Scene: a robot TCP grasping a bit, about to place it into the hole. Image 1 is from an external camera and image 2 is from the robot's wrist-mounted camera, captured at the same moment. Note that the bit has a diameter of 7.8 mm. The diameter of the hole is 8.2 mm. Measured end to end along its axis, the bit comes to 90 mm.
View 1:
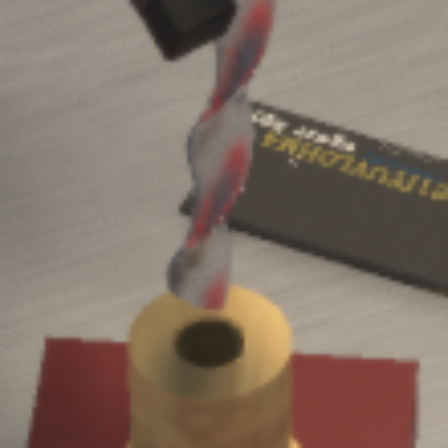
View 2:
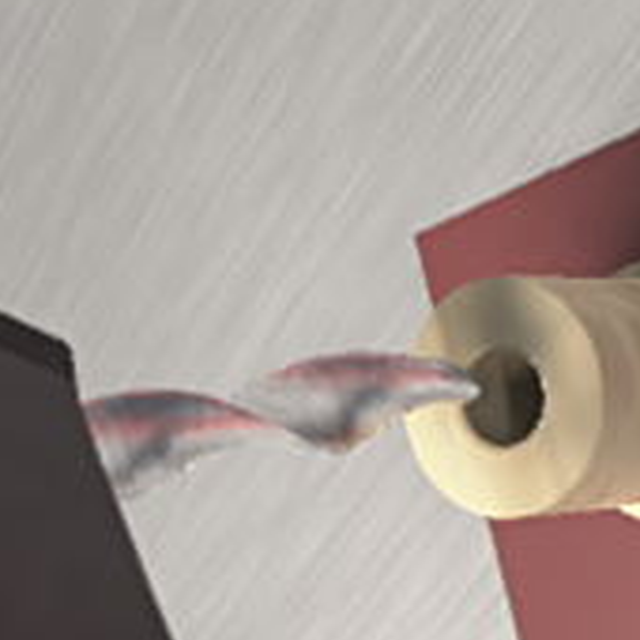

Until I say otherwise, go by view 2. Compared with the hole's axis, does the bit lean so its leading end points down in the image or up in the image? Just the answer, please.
Up

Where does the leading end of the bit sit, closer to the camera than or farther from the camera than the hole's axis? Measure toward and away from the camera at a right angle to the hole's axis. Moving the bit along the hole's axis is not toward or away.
Closer

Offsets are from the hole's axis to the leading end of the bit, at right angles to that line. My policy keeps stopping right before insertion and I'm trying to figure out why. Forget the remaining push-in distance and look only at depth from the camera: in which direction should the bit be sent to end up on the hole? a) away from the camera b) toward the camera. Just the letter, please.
a

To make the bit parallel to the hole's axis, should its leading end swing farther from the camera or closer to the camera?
Farther
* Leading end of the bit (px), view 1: (195, 295)
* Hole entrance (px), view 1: (210, 340)
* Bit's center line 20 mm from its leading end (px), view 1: (216, 163)
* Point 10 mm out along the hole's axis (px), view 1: (209, 280)
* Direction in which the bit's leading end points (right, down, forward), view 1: [-0.10, 0.72, 0.69]
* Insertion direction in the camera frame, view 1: [0.04, 0.66, 0.75]
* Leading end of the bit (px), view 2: (441, 382)
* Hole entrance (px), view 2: (498, 397)
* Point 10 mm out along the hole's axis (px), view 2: (416, 400)
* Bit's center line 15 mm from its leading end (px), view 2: (295, 411)
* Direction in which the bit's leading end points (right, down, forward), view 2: [0.86, -0.15, 0.49]
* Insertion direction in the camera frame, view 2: [0.82, -0.03, 0.58]
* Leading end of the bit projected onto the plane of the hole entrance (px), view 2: (510, 379)
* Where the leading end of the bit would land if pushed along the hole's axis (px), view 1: (196, 346)

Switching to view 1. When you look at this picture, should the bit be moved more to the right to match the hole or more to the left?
right

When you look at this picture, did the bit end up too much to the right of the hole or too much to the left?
left
